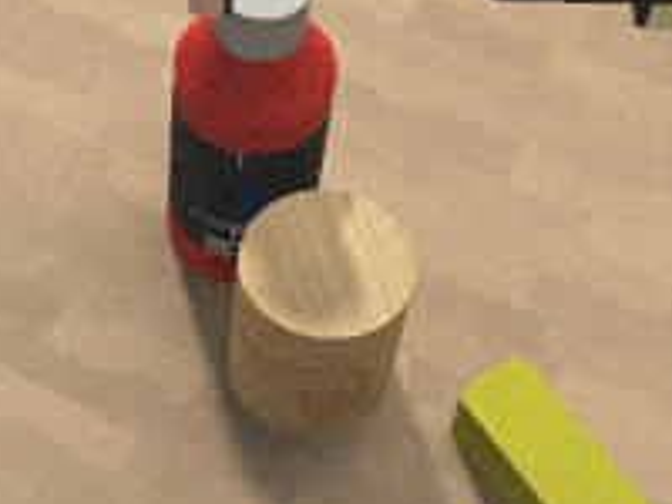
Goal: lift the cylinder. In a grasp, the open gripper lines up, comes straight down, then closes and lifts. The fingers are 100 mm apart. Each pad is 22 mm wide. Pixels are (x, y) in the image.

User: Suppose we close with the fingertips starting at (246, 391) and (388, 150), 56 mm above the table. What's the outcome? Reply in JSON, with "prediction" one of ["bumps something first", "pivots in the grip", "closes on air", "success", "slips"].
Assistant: {"prediction": "success"}
